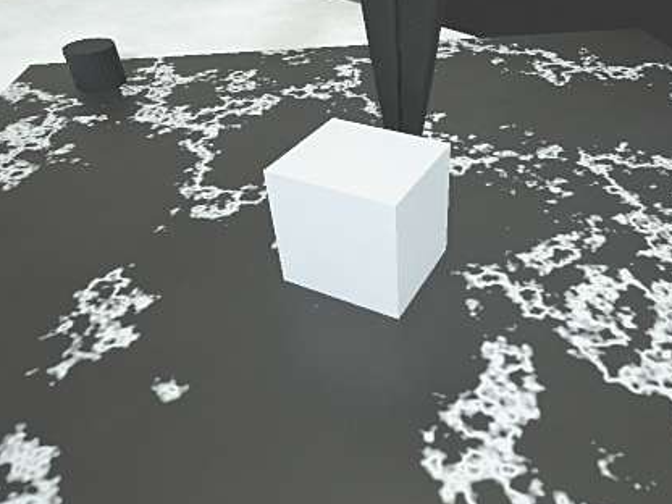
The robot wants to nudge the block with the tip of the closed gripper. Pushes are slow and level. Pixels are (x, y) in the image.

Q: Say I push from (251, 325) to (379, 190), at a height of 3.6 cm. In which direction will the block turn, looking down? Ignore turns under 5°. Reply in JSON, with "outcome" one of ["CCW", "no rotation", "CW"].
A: {"outcome": "CCW"}
